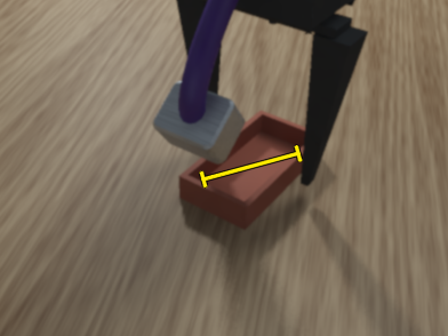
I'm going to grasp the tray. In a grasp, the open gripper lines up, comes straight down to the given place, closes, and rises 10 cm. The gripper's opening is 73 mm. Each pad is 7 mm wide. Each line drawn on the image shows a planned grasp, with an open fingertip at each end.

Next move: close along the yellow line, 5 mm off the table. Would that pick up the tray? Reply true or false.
false
